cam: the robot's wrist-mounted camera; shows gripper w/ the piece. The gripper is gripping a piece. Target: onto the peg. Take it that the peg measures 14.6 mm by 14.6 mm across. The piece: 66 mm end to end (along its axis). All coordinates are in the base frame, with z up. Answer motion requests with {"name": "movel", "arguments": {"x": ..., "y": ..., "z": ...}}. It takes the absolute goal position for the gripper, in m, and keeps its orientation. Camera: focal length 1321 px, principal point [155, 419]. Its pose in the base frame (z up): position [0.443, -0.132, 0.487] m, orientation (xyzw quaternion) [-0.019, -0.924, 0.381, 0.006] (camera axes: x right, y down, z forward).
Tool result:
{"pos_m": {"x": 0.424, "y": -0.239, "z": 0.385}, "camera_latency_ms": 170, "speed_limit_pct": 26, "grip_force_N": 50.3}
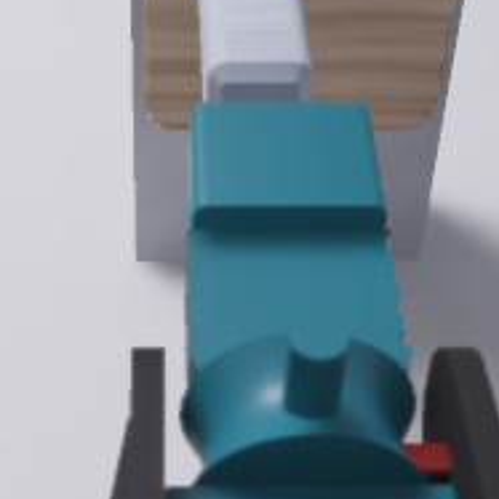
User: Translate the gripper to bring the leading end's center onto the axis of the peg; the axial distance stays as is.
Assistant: {"name": "movel", "arguments": {"x": 0.425, "y": -0.239, "z": 0.386}}
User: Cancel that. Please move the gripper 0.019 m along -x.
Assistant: {"name": "movel", "arguments": {"x": 0.405, "y": -0.239, "z": 0.385}}
